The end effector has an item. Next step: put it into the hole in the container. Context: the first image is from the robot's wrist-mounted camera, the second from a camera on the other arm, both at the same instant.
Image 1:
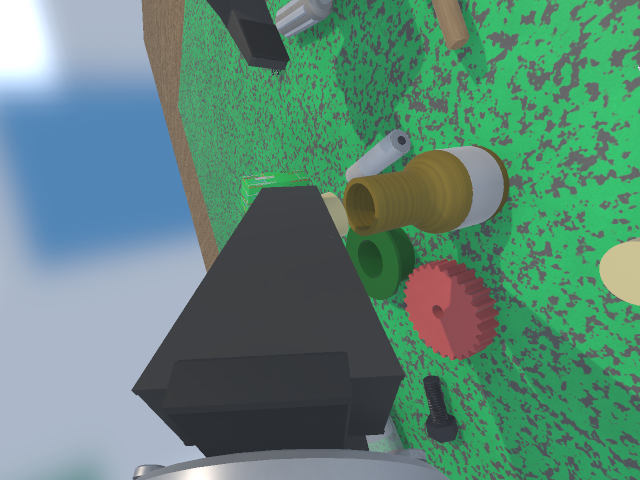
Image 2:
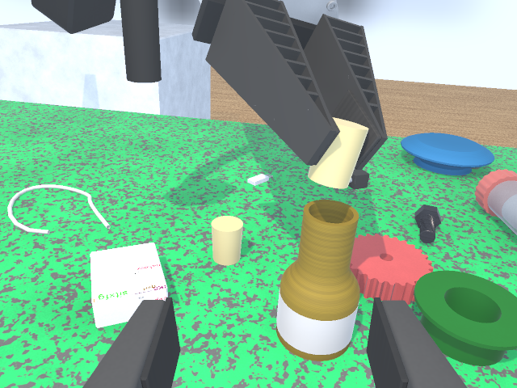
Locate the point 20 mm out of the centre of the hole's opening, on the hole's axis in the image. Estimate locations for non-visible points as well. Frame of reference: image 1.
[314, 216]
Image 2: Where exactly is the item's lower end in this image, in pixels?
[327, 180]
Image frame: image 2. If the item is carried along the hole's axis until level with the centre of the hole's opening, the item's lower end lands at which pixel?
[323, 209]
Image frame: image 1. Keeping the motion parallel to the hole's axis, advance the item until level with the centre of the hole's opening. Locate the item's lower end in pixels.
[365, 208]
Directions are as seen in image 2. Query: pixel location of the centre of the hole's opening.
[331, 212]
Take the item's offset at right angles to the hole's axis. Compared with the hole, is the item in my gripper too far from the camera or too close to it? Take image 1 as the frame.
It's too close to the camera.
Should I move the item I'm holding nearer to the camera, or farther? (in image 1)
I should move it farther.
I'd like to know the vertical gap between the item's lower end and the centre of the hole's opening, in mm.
13.1
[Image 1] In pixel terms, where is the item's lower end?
[335, 214]
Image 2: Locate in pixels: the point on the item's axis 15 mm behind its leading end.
[338, 145]
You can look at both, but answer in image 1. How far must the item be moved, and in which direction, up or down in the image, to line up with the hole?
0.8 mm up
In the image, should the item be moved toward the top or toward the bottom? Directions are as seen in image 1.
Top
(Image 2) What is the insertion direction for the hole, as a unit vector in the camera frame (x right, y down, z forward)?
[-0.05, 0.90, 0.44]
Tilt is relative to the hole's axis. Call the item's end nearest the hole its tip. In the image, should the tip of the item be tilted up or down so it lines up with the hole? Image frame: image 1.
down
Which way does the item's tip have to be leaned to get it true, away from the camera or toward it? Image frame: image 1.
Away
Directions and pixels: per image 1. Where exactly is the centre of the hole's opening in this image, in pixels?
[359, 207]
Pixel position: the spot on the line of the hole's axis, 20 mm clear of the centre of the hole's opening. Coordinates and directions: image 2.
[337, 167]
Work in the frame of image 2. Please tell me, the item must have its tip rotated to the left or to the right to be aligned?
To the right.
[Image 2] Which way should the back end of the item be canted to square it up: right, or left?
It should be canted left.
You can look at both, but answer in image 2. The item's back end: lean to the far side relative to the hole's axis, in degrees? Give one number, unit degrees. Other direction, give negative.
8
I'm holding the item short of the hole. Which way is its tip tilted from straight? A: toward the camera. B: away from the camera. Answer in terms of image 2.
A
